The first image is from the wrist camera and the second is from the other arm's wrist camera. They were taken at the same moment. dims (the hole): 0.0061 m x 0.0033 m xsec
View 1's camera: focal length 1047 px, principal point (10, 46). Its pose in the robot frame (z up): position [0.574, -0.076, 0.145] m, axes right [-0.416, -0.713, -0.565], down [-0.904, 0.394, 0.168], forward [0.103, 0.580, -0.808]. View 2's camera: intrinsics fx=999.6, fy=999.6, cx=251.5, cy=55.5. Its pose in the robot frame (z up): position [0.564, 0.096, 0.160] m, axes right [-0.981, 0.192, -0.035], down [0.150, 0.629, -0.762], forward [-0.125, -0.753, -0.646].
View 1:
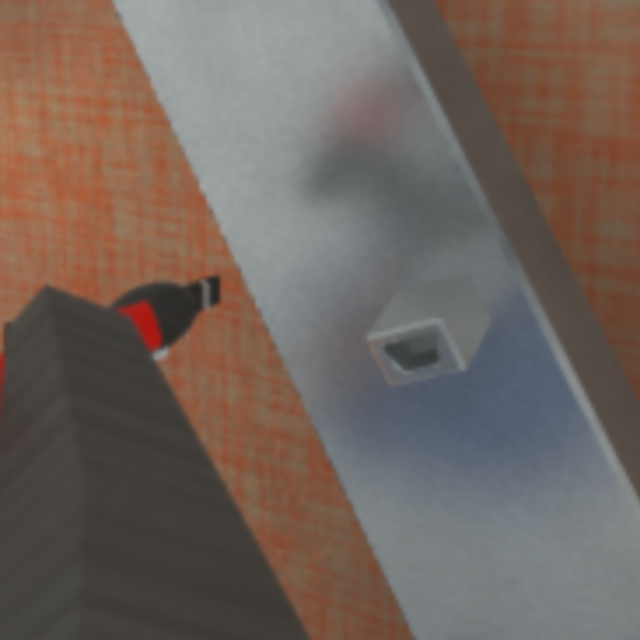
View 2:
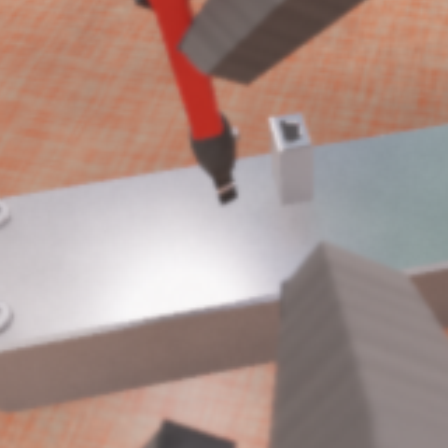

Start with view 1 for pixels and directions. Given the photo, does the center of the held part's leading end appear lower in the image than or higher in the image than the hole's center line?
higher
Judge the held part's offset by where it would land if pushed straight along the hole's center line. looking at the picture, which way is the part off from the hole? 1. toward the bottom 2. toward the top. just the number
2
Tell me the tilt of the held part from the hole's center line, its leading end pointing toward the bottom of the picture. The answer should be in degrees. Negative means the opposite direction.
+6.7
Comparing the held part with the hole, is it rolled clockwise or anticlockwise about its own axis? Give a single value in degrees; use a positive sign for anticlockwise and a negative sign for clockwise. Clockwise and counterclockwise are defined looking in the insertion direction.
-1.8
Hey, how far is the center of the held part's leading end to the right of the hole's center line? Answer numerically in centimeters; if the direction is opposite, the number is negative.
-2.20
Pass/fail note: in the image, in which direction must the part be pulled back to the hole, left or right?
Right
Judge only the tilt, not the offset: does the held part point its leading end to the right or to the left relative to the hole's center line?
right
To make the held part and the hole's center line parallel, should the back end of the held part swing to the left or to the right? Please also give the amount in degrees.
right, 4.6°
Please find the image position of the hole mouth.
(413, 354)
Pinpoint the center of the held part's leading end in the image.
(202, 292)
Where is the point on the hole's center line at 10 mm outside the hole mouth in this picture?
(388, 394)
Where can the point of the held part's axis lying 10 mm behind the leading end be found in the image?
(157, 314)
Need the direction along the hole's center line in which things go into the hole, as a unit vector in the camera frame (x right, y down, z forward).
[0.56, -0.17, 0.81]
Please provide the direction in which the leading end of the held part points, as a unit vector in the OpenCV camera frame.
[0.62, -0.04, 0.78]
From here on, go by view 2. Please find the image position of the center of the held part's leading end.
(227, 191)
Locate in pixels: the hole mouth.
(291, 130)
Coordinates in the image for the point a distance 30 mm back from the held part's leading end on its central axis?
(186, 54)
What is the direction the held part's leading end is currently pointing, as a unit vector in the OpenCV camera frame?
[0.17, 0.73, 0.66]
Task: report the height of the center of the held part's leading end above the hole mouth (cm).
0.61 cm
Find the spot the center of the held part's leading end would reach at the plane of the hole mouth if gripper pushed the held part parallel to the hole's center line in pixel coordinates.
(229, 216)
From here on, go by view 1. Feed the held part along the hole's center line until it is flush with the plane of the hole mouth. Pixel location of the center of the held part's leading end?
(224, 274)
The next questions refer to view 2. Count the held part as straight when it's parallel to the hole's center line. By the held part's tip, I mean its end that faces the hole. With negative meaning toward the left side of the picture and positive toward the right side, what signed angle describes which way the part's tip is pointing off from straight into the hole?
+7.9°
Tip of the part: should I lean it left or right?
Left.
